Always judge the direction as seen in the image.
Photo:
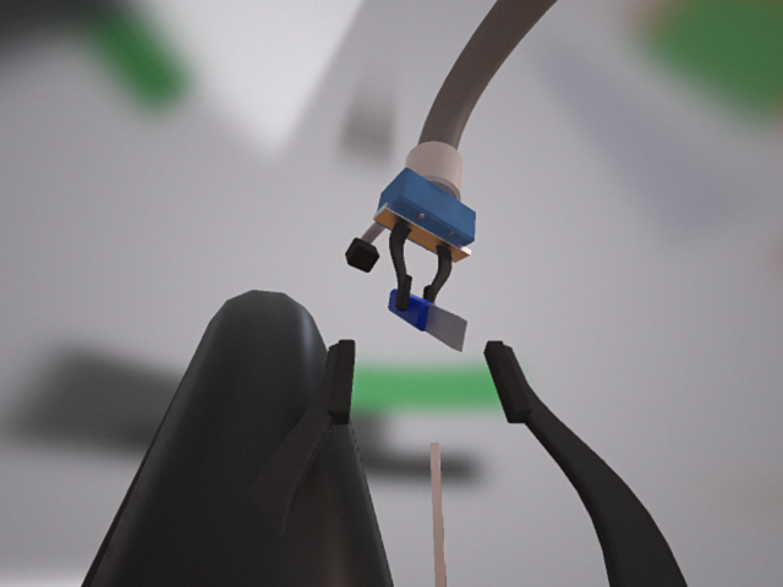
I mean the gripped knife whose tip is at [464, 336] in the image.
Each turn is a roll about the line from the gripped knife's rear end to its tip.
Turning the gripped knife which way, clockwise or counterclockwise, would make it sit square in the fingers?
Clockwise
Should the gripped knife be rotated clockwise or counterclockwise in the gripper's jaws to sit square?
Clockwise
